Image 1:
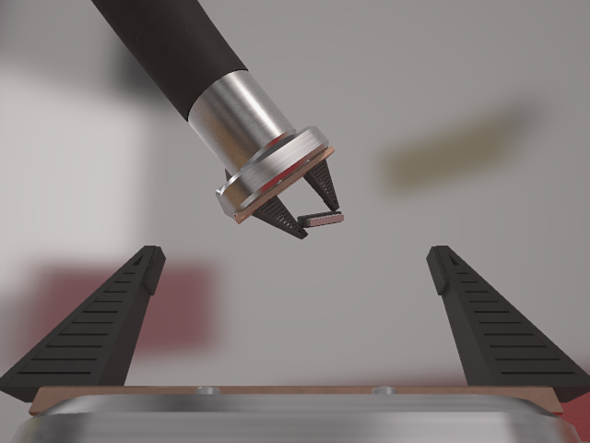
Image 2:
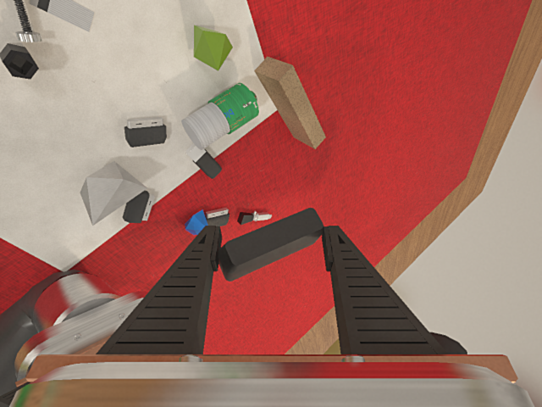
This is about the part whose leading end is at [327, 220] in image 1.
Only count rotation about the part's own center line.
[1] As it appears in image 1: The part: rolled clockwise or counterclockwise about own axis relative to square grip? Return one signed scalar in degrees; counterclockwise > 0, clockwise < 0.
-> -26
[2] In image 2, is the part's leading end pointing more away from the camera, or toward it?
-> away
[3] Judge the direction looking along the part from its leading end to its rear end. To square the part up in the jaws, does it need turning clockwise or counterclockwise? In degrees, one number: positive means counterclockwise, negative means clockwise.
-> +26
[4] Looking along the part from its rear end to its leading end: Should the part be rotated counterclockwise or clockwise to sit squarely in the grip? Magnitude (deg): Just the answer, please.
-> clockwise, 26 deg
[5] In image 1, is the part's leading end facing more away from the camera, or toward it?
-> toward
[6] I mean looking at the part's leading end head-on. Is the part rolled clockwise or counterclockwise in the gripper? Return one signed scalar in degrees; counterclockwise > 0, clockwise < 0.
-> -26
